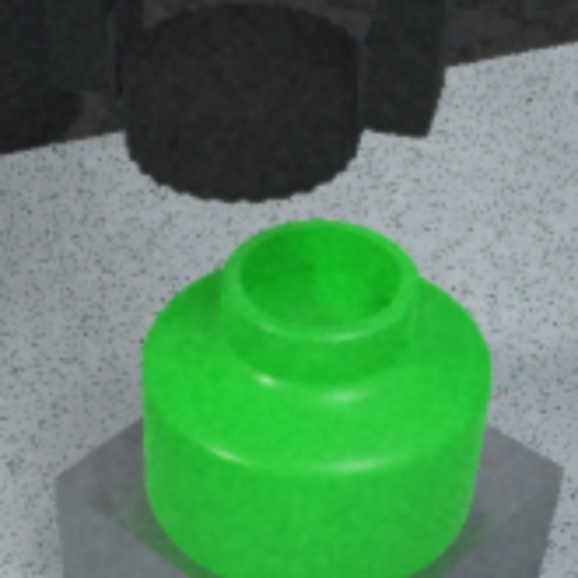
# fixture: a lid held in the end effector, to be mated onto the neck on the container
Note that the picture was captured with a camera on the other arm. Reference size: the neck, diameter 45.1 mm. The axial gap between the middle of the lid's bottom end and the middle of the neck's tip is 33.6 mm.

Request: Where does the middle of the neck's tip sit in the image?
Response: (320, 274)
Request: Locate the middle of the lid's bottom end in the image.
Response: (241, 135)
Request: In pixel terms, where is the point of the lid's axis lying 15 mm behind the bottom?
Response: (243, 73)
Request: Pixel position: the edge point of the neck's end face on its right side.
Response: (415, 277)
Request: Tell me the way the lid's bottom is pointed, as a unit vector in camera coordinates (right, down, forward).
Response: [0.05, 0.70, 0.71]
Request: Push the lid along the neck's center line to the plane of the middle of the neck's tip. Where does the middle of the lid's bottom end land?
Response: (239, 260)
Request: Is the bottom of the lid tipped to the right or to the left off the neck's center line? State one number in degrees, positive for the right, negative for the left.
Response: 0
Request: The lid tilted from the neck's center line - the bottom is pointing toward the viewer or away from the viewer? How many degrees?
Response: 0 deg
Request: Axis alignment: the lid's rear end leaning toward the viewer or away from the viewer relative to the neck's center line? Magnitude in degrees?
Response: 0 deg
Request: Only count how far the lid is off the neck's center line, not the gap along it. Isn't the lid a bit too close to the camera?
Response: No
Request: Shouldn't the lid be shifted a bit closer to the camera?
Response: Yes
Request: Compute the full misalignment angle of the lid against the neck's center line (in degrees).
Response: 0 deg
